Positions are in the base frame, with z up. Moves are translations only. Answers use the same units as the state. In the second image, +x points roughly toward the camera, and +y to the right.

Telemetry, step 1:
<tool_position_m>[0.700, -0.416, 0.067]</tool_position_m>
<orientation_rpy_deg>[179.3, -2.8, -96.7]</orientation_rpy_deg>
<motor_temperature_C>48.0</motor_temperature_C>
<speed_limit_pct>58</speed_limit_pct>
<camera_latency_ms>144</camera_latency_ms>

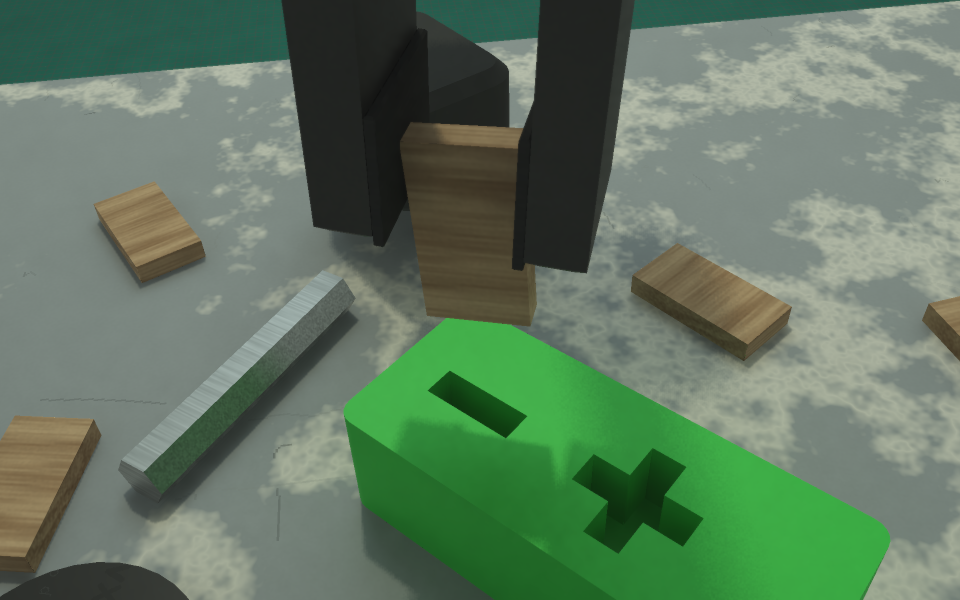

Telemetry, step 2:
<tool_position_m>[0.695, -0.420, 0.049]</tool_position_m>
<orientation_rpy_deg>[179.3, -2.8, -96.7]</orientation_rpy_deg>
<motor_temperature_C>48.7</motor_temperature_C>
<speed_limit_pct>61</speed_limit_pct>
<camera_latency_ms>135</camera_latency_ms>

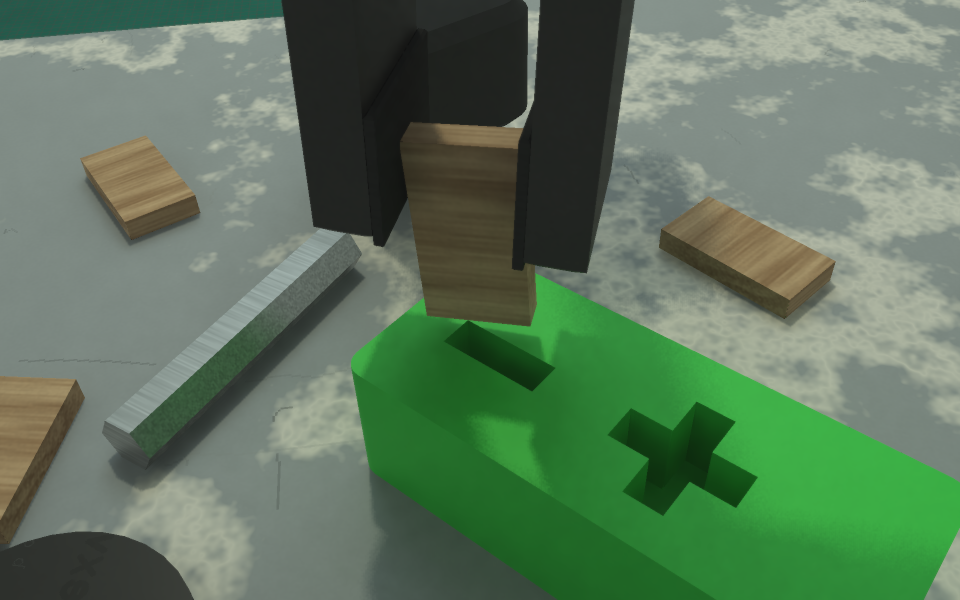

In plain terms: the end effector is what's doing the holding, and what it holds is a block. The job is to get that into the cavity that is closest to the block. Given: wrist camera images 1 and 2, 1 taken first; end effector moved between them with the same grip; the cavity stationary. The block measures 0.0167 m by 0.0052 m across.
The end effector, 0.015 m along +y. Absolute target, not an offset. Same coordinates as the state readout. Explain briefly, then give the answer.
Now at [0.695, -0.420, 0.049]
Move by [0.000, 0.015, 0.000]
x: 0.695 + 0.000 = 0.695
y: -0.420 + 0.015 = -0.405
z: 0.049 + 0.000 = 0.049
=> [0.695, -0.405, 0.049]
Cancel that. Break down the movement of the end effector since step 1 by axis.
[-0.005, -0.004, -0.018]
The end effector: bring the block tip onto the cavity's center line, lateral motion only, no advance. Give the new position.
[0.700, -0.417, 0.049]
